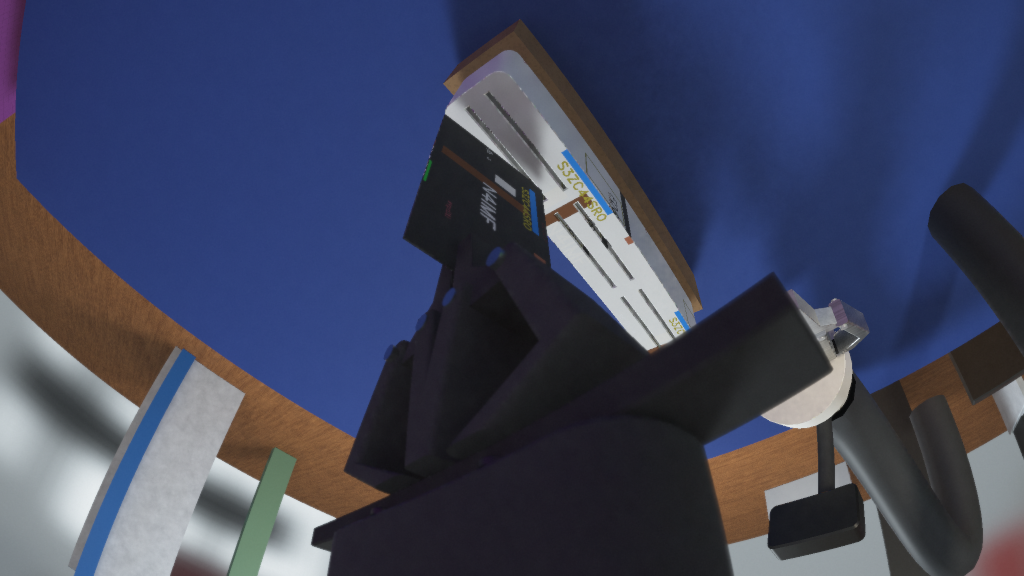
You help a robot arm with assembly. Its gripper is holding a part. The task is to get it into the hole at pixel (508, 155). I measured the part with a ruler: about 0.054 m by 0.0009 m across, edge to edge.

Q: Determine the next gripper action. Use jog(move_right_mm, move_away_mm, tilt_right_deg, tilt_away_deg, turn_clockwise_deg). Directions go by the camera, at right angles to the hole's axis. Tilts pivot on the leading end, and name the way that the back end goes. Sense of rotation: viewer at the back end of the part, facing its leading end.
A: jog(5.6, 1.1, -6, 4, 10)
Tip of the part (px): (495, 153)
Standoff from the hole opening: 3.2 mm
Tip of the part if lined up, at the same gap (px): (507, 159)
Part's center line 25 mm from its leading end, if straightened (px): (485, 183)
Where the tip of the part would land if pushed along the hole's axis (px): (496, 150)
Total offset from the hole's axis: 5.7 mm
